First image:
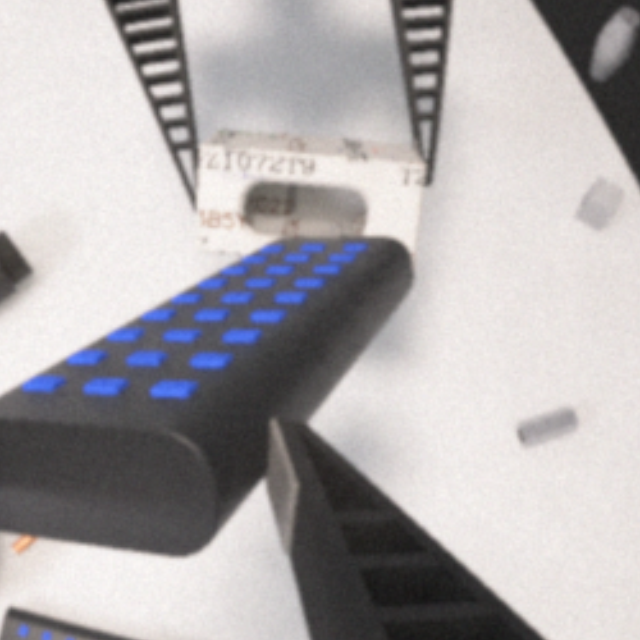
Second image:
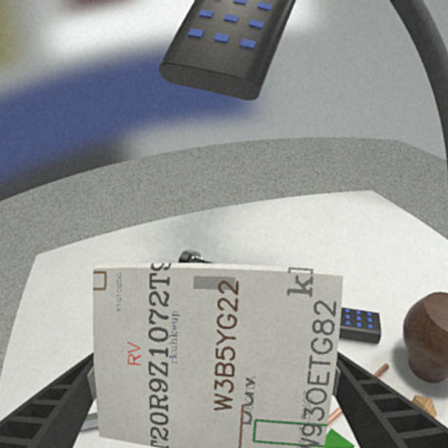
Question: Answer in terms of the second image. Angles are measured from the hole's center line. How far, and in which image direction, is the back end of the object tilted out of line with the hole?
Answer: 15° to the right
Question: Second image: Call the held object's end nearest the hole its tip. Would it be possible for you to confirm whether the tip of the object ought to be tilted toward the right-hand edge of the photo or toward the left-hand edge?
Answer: It ought to be tilted toward the right-hand edge.
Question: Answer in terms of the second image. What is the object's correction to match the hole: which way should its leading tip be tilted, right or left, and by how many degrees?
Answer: Right, 15 degrees
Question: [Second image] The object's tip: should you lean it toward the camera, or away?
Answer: toward
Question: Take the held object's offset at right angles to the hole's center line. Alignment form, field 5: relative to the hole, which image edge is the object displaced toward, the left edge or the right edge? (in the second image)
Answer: Left edge
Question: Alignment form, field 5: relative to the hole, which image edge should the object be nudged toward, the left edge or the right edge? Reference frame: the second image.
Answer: Right edge
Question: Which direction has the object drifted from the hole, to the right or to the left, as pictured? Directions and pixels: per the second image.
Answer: It has drifted to the left.
